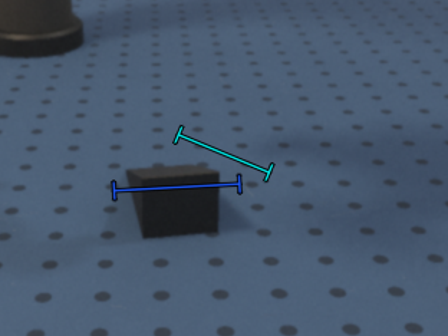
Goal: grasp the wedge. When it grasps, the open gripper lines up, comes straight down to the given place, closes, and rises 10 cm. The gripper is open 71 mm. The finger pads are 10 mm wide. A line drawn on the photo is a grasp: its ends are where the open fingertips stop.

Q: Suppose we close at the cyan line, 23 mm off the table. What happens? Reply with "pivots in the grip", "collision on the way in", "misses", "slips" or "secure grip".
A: misses
